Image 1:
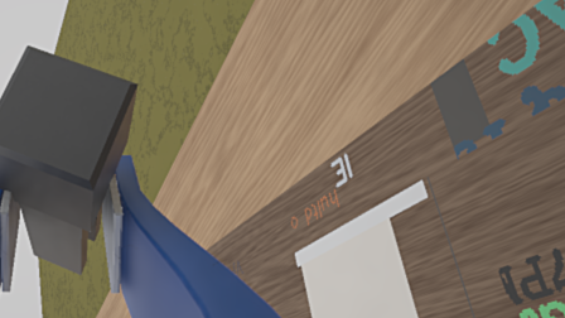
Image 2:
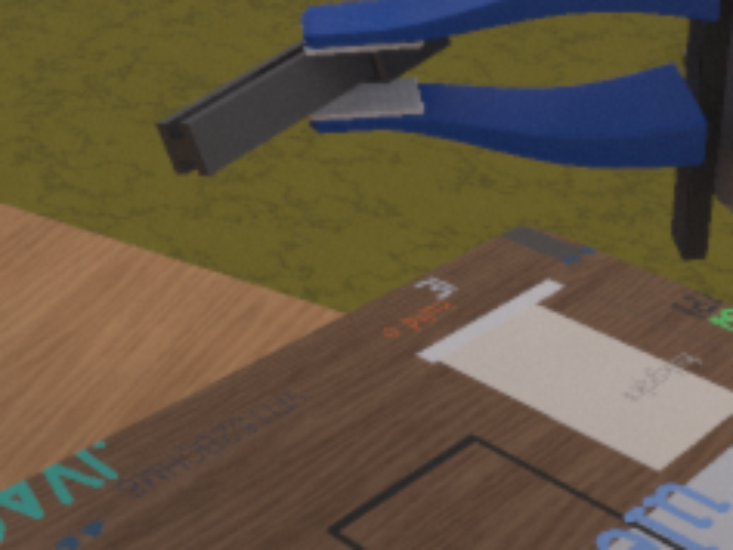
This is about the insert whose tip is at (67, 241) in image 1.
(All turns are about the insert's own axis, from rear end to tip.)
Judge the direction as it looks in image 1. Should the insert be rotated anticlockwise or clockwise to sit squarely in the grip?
anticlockwise

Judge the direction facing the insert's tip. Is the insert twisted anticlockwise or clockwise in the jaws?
anticlockwise

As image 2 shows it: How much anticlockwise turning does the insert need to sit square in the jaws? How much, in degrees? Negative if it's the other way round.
-23

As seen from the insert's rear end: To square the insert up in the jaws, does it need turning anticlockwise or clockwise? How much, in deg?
anticlockwise, 23°
